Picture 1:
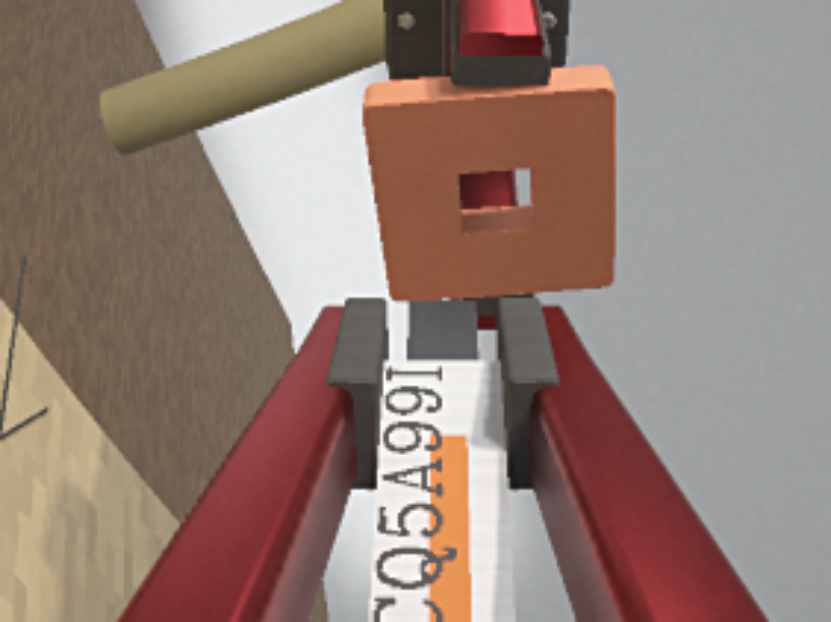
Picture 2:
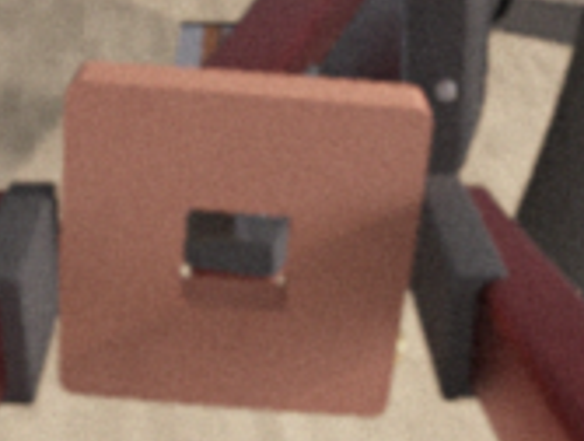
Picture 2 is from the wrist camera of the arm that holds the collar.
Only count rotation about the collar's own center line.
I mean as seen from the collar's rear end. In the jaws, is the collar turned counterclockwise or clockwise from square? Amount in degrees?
clockwise, 5°
